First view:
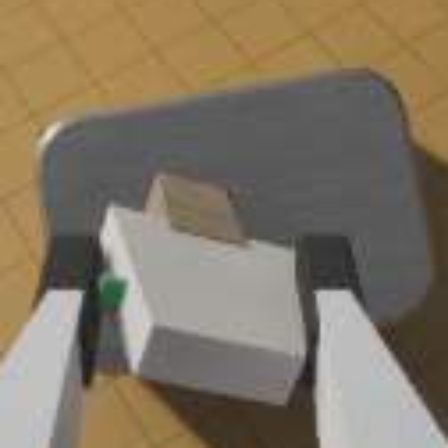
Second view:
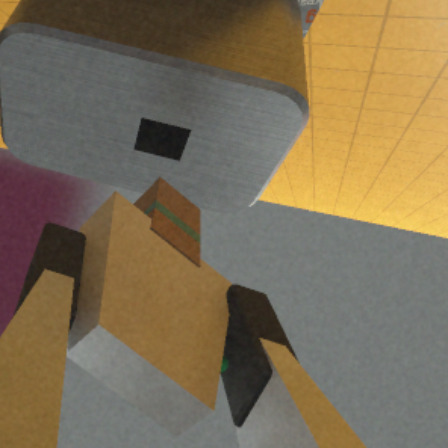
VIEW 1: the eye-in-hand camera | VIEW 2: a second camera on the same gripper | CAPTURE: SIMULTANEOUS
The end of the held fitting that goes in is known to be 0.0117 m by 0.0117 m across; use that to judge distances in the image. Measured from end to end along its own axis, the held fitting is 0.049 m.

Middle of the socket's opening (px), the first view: (203, 229)
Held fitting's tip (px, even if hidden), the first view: (179, 207)
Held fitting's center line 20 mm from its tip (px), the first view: (193, 261)
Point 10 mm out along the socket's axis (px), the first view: (205, 229)
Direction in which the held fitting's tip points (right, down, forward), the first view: [-0.12, -0.29, 0.95]
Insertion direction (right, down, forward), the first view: [-0.02, 0.14, 0.99]
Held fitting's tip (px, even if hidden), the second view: (163, 204)
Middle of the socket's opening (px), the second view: (161, 140)
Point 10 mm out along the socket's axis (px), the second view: (154, 171)
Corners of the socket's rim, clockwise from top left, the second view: (141, 117), (191, 129), (179, 161), (133, 149)
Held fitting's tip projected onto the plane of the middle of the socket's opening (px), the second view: (172, 155)
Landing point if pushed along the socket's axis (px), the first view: (179, 209)

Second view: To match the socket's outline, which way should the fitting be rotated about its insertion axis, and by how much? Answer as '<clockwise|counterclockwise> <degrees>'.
counterclockwise 26

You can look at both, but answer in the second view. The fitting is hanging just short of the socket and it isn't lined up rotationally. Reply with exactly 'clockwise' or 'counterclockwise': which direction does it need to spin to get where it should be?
counterclockwise

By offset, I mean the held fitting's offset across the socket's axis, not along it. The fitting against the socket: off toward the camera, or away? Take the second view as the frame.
away

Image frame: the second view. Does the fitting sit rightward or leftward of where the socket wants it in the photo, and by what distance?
Rightward, 3.4 mm

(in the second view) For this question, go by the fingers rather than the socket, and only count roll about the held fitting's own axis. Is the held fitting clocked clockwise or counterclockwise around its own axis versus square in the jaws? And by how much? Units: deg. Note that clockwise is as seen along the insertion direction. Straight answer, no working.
18 degrees clockwise

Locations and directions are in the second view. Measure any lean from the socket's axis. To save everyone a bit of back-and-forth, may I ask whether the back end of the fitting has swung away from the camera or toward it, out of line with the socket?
Toward
